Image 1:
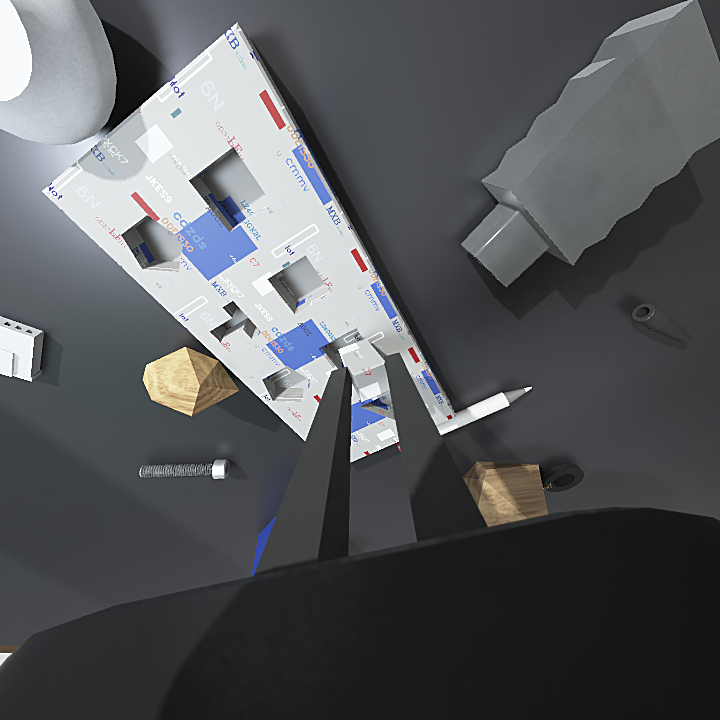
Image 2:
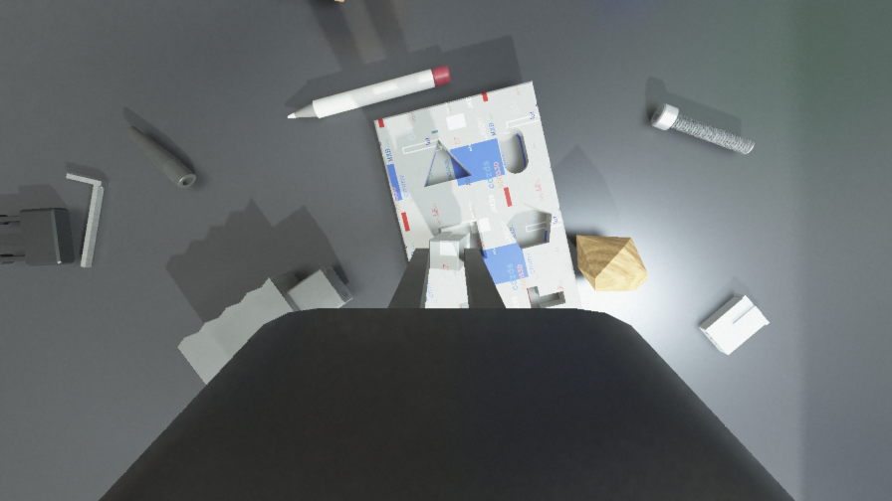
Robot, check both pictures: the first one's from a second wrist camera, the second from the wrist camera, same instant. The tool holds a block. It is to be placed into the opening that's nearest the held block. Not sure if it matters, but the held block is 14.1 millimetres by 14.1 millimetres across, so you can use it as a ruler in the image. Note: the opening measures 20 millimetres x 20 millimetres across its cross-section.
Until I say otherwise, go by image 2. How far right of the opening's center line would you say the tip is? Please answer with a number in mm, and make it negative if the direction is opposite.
-3.4
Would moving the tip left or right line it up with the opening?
right
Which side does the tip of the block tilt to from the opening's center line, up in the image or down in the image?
up
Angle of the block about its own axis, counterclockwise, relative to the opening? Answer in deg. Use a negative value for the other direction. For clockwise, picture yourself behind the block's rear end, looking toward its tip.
-15.1
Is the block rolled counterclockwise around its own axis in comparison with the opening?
no
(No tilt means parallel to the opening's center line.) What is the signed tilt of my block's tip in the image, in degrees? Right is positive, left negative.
13.0°
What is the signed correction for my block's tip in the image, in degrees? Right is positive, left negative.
-13.0°
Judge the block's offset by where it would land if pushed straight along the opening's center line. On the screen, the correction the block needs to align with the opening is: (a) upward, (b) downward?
(a) upward
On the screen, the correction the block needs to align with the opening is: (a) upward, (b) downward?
(a) upward
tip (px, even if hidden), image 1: [356, 356]
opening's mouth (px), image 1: [349, 354]
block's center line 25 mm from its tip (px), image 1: [371, 379]
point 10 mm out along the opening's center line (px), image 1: [350, 366]
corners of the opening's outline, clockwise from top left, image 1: [321, 349], [356, 330], [376, 359], [342, 376]
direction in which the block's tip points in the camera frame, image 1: [-0.26, -0.39, 0.88]
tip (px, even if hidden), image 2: [456, 245]
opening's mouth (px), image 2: [462, 242]
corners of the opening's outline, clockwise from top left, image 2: [440, 229], [476, 220], [484, 256], [449, 265]
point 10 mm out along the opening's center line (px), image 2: [463, 243]
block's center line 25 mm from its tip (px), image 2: [445, 254]
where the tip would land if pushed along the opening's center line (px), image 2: [456, 244]
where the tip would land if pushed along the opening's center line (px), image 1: [355, 350]
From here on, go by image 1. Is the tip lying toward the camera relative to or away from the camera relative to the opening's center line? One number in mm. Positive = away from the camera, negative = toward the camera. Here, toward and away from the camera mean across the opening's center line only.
-1.5
